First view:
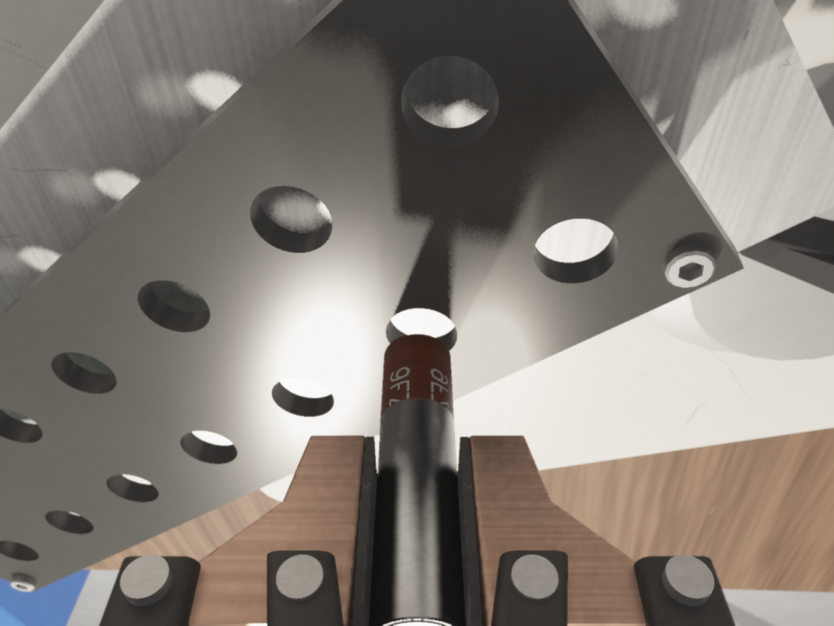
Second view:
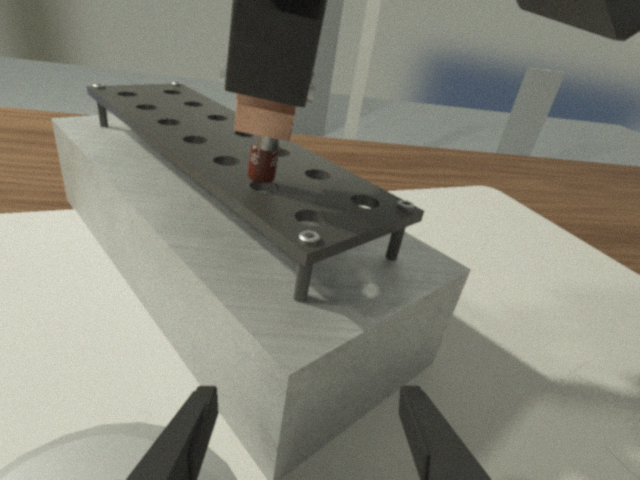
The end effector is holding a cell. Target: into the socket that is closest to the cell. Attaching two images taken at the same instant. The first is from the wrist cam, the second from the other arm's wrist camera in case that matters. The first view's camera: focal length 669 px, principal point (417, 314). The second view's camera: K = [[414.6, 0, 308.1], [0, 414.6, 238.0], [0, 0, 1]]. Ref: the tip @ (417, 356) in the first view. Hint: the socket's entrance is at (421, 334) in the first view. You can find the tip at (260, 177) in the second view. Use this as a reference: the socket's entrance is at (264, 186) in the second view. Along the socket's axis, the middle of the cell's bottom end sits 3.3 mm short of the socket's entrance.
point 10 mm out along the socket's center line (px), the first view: (416, 383)
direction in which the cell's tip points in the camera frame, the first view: [0.00, -0.64, 0.77]
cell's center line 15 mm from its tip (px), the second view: (266, 140)
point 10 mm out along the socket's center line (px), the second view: (266, 161)
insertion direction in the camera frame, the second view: [-0.13, 0.85, 0.52]
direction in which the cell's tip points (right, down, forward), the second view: [-0.21, 0.79, 0.57]
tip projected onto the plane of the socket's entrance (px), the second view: (260, 185)
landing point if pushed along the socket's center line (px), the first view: (418, 341)
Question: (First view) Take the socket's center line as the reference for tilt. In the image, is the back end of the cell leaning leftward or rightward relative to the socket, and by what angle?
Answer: Rightward, 4.1°
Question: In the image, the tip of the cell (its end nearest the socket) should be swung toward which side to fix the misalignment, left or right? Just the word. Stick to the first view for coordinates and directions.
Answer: right
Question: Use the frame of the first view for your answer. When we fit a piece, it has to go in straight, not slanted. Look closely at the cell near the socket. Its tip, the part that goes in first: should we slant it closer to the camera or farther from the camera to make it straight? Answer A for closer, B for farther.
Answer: A
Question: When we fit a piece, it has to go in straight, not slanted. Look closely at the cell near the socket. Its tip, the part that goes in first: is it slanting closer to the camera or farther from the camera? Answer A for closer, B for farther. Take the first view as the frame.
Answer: B
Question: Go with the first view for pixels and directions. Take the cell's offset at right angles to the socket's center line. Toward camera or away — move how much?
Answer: 1.6 mm toward the camera.
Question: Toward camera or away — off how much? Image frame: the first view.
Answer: 1.6 mm away from the camera.
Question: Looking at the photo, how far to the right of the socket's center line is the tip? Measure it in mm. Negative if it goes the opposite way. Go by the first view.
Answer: -0.3
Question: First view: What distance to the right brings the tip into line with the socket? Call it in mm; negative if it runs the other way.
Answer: 0.3
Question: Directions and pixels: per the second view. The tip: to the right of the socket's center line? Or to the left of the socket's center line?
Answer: left
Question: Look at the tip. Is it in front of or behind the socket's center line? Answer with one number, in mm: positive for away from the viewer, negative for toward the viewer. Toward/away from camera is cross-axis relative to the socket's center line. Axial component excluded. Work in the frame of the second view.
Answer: 0.5
